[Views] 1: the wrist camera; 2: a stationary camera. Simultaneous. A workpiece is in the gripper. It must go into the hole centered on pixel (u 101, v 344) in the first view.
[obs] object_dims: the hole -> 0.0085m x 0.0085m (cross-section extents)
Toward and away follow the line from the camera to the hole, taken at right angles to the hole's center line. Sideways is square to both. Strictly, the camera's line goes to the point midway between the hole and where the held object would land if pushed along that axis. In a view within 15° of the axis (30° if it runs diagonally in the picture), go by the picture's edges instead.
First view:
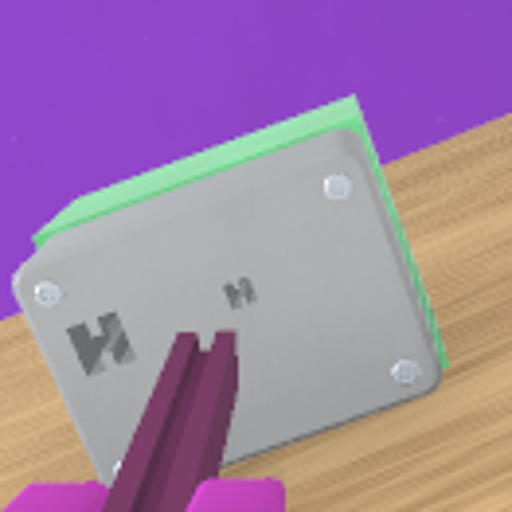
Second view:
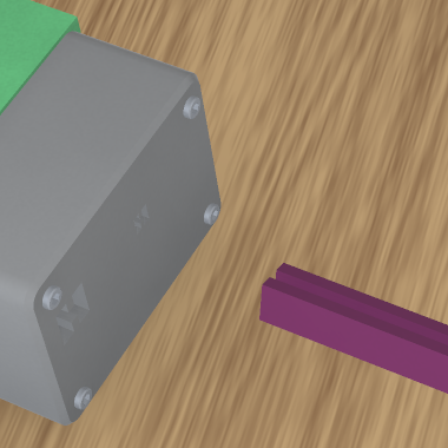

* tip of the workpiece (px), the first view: (208, 359)
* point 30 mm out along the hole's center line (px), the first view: (66, 400)
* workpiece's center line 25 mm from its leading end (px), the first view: (190, 414)
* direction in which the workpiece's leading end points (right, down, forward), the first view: [-0.03, -0.30, 0.95]
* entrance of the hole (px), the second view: (73, 313)
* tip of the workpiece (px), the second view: (271, 291)
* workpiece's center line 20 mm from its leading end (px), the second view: (371, 329)
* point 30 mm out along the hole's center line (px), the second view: (219, 373)
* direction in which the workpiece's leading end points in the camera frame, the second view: [-0.89, -0.34, 0.30]
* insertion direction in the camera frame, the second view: [-0.89, -0.34, 0.30]
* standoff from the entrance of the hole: 29 mm
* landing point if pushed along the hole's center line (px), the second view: (133, 237)
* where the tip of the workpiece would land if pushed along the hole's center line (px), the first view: (224, 310)
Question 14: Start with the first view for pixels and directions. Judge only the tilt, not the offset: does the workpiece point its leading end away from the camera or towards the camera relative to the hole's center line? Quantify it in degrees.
0°
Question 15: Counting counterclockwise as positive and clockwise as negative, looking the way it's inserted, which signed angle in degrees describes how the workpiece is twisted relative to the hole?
-19°
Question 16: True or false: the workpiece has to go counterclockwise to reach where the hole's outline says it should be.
True.
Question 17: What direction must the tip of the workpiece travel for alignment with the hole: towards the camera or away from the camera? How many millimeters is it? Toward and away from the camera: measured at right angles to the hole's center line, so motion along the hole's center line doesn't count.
away, 14 mm
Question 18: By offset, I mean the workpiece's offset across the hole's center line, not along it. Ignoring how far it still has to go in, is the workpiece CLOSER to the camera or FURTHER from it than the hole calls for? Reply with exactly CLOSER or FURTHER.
CLOSER
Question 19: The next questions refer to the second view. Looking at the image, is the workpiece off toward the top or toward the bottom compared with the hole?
It's off toward the top of the image.
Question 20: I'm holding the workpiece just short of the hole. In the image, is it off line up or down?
up
